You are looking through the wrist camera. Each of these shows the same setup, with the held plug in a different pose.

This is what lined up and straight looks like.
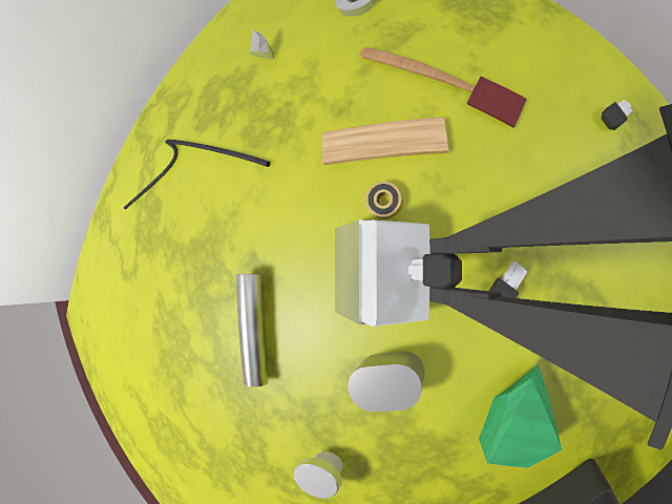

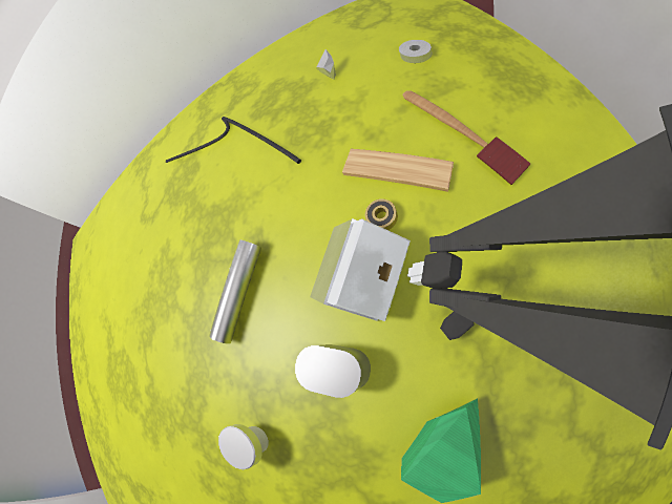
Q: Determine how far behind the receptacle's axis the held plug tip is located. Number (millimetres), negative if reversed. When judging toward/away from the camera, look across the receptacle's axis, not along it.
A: 5
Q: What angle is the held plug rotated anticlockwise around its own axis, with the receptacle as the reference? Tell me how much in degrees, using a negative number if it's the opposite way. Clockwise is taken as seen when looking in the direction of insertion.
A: 4
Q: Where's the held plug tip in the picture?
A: [415, 274]
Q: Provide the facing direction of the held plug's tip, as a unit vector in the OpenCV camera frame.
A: [-0.31, 0.14, 0.94]

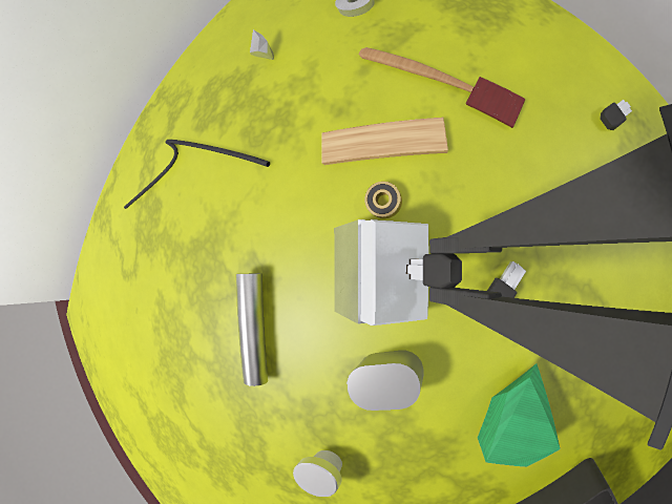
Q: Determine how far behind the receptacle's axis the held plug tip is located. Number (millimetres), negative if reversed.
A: 0
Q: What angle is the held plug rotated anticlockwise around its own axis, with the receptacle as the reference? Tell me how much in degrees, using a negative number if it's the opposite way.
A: 0
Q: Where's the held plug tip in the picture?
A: [415, 269]
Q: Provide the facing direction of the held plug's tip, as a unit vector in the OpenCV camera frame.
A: [-0.32, 0.00, 0.95]

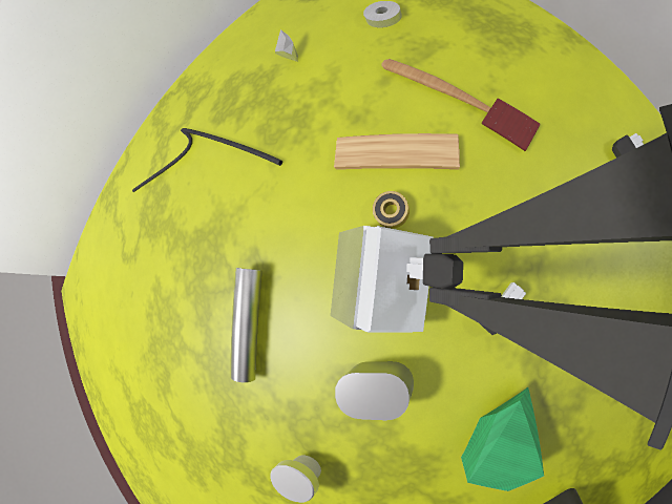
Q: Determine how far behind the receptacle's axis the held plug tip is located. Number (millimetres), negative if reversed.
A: -2
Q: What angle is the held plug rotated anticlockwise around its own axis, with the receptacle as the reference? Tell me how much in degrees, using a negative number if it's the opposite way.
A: 7
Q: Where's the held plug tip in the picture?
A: [414, 267]
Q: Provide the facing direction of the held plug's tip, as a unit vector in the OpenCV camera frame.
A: [-0.38, -0.05, 0.93]

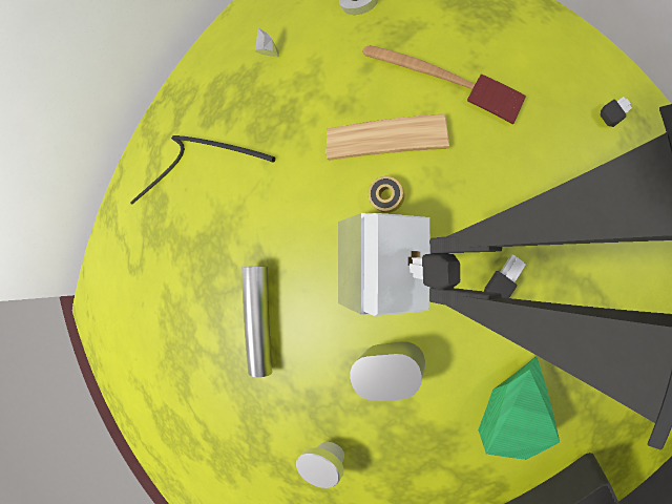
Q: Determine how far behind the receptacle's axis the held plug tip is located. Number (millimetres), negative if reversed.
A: -2
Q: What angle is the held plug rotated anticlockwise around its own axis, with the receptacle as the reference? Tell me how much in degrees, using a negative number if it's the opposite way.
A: 6
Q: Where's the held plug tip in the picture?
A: [417, 267]
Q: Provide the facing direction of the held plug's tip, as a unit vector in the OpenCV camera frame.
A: [-0.25, -0.06, 0.97]

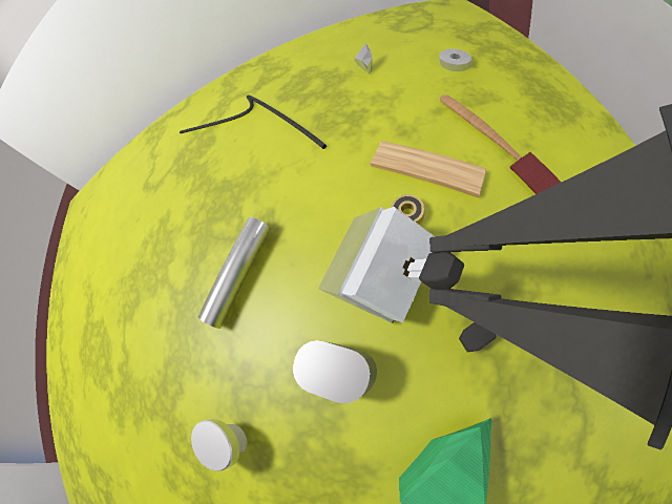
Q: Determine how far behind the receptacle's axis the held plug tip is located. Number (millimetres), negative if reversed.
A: -1
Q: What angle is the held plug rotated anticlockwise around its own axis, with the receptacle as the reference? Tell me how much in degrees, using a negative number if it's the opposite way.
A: -1
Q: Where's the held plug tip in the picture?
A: [415, 270]
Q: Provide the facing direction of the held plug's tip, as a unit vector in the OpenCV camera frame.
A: [-0.32, 0.04, 0.95]

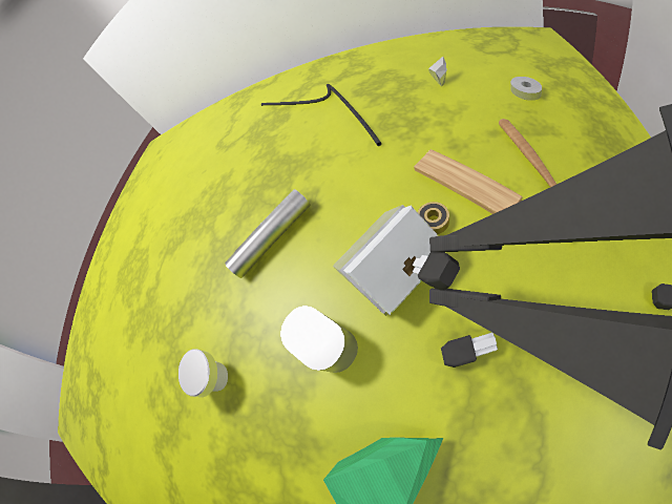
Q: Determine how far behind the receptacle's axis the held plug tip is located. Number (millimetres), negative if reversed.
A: 1
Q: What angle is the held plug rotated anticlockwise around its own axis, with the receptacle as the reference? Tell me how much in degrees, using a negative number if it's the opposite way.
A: 14
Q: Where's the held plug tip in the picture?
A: [421, 266]
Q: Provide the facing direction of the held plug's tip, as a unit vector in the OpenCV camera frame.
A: [-0.10, -0.08, 0.99]
